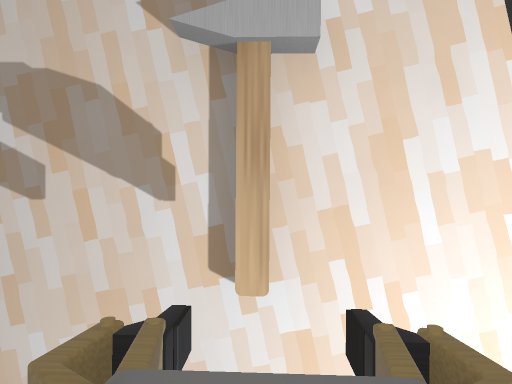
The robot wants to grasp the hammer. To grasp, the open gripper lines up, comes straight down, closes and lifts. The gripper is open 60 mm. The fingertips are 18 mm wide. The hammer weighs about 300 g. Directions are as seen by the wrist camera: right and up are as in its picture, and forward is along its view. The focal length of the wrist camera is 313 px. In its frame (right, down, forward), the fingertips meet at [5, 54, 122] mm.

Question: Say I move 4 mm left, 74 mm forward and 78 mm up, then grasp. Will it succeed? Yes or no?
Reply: Yes
